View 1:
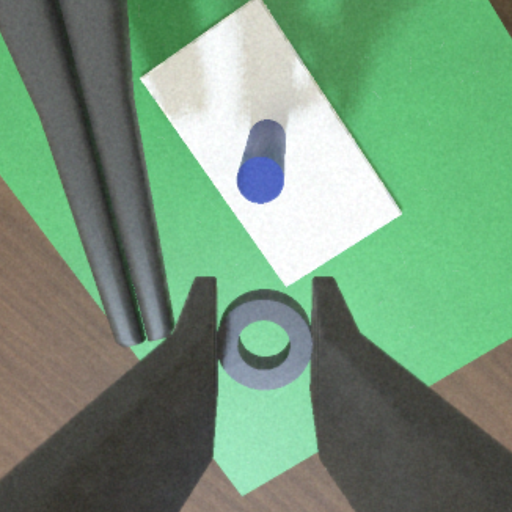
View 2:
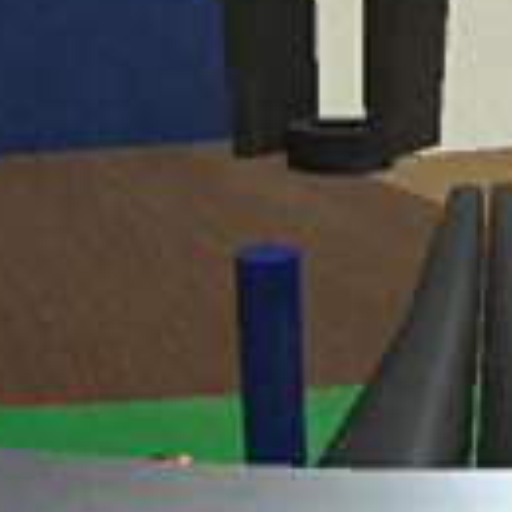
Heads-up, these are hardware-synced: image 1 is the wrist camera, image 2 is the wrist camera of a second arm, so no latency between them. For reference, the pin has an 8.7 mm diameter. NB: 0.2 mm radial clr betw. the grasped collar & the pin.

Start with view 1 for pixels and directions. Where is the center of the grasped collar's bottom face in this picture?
(264, 332)
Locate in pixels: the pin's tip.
(260, 180)
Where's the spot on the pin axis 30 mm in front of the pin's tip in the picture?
(253, 221)
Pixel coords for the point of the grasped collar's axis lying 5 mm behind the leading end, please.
(264, 342)
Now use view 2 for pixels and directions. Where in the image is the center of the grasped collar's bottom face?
(340, 165)
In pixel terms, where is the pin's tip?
(267, 253)
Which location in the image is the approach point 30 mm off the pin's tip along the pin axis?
(263, 18)
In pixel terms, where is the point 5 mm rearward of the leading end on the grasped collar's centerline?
(340, 133)
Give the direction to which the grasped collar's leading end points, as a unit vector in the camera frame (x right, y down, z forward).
[-0.01, 0.99, 0.15]
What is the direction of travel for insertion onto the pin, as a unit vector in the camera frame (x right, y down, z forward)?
[-0.01, 0.99, 0.15]
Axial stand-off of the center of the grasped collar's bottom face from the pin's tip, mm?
6.9 mm
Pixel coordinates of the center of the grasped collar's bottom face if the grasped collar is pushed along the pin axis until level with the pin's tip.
(341, 210)
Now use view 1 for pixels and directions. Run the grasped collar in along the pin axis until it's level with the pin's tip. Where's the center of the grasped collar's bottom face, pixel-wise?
(265, 319)
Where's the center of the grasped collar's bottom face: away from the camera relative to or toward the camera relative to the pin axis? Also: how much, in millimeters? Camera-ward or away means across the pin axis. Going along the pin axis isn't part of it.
Away, 26.4 mm
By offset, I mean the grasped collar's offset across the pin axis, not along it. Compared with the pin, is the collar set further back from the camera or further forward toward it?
Further back
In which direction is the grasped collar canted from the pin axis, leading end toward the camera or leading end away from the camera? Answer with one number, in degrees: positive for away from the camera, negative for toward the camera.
0
